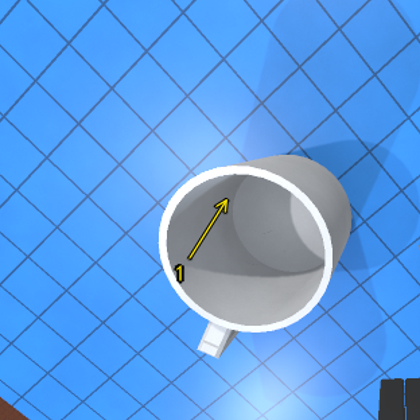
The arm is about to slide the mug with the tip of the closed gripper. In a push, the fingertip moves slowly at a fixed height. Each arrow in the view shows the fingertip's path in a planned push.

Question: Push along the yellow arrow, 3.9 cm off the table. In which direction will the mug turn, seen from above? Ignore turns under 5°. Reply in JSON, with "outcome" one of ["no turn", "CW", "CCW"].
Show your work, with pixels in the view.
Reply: The push goes from [189, 258] to [226, 200].
In the view, it goes mostly up.
The center of mass is at [271, 238].
The push's line passes left of the center of mass.
Pushing up, left of the center of mass, turns it clockwise.
Answer: {"outcome": "CW"}
